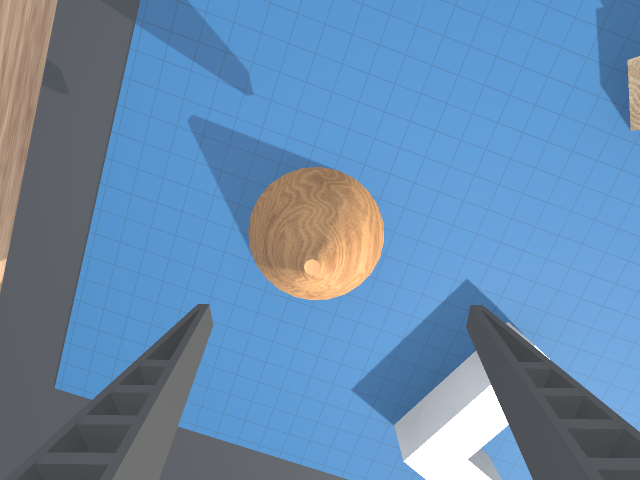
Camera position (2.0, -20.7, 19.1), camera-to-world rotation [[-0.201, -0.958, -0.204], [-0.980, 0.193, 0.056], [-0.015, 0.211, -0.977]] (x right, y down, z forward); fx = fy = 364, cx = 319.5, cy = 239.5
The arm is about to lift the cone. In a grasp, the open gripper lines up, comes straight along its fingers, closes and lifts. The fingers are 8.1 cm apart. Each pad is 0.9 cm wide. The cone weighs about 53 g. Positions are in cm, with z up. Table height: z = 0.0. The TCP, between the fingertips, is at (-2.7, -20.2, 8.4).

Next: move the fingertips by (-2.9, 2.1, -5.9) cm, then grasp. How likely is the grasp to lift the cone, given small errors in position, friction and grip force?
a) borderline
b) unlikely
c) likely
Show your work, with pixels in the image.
Open fingertips: (221, 327) and (385, 327)
Their height above the table: 2.4 cm
Way in: clear.
Between the pads: nothing. They close 1.8 cm to the side of it.
Answer: b

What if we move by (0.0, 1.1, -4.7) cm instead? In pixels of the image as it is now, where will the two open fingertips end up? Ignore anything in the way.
(218, 276) and (401, 276)

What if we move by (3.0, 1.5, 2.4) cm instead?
(89, 251) and (428, 252)

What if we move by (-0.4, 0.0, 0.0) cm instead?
(214, 325) and (469, 326)

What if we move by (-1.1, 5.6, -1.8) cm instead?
(91, 348) and (304, 349)

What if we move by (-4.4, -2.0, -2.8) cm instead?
(307, 375) and (503, 376)

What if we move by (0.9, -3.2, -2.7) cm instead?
(308, 247) and (523, 247)
